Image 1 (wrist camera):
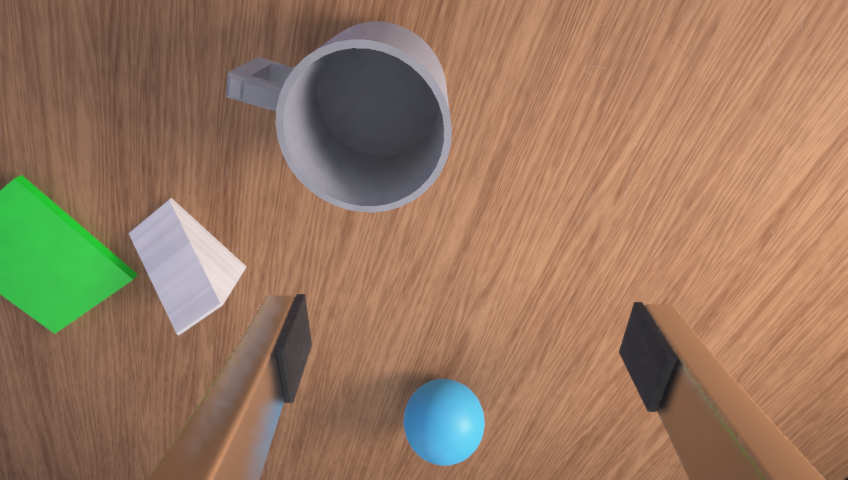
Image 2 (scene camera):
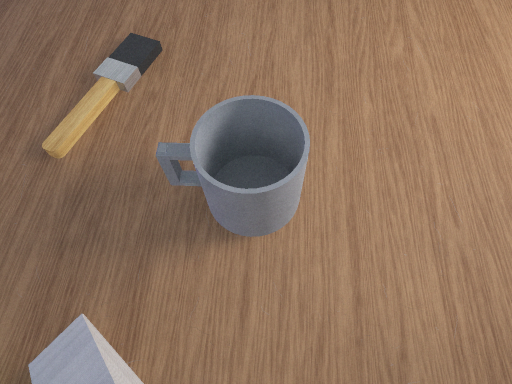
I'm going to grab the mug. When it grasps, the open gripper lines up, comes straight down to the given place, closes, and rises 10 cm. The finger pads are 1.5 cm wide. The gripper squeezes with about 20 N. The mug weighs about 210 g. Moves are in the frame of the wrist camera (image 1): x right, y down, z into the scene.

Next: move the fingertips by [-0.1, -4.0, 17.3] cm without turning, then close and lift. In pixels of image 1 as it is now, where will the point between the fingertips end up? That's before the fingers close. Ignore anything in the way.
[438, 204]

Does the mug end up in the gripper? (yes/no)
no
